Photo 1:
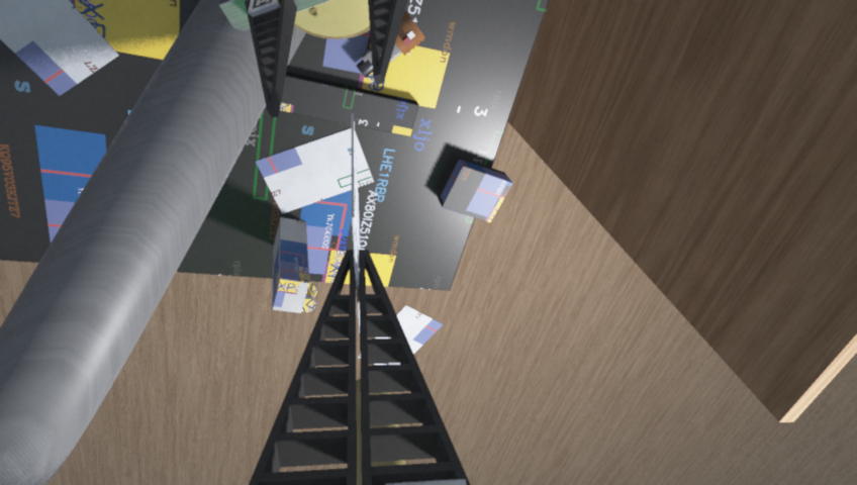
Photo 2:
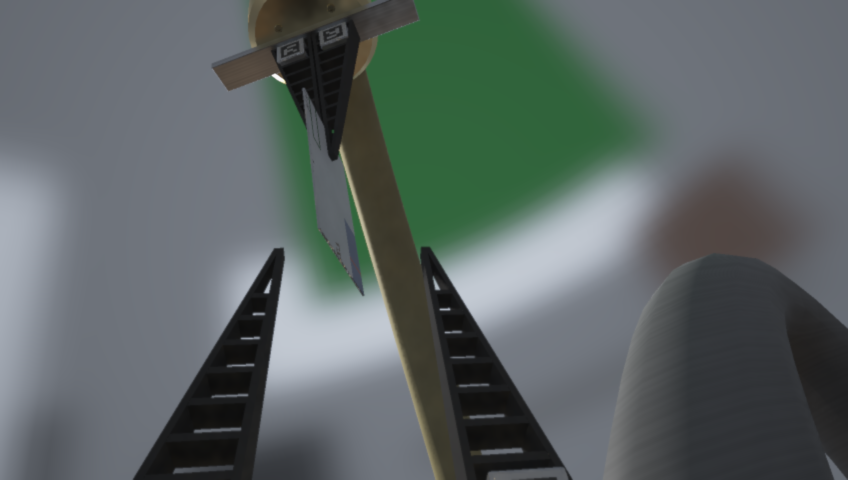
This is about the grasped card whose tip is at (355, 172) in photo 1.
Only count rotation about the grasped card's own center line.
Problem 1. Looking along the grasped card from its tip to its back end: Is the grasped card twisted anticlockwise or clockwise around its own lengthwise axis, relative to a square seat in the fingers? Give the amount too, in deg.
clockwise, 3°
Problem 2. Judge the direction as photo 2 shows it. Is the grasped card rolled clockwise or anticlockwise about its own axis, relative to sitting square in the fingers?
clockwise
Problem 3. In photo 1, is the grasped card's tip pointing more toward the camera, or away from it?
away
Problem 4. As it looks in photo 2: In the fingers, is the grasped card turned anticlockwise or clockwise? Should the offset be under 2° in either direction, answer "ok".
clockwise
